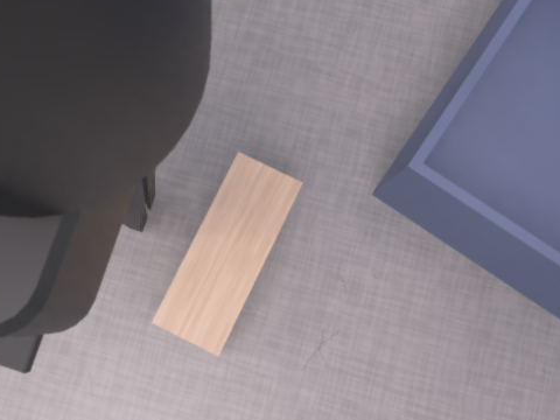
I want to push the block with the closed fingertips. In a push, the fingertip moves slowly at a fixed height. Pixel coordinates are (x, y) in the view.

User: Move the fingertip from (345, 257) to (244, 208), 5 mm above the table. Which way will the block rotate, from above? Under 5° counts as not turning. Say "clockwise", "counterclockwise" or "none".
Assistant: counterclockwise
